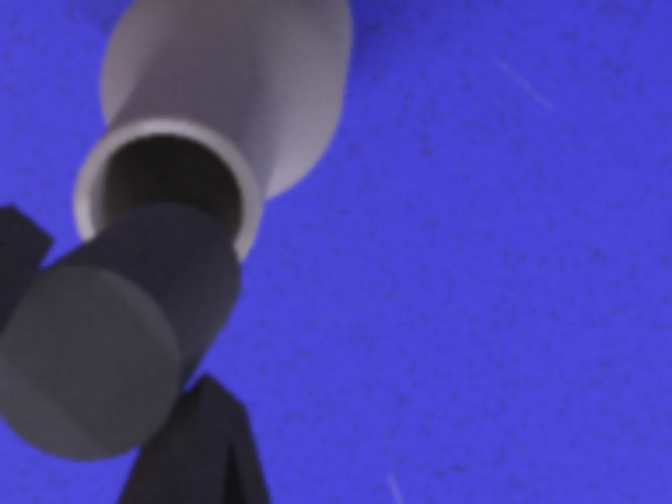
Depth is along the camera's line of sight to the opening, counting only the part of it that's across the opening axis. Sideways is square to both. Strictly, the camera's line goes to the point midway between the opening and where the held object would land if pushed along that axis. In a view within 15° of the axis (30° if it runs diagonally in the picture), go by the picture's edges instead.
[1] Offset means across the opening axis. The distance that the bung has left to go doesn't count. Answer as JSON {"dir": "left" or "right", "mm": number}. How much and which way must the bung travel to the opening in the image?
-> {"dir": "left", "mm": 3.0}

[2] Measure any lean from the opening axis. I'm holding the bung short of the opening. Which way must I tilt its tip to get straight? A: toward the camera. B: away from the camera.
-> A

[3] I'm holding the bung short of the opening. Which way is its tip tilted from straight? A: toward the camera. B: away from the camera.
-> B

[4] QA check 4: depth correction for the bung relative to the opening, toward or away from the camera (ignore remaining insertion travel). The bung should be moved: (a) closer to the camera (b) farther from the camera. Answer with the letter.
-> a

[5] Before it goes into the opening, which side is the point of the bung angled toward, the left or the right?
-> It's angled toward the right.

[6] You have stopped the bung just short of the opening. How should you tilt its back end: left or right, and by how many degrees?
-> Right, 7°

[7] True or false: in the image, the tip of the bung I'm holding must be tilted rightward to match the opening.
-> False
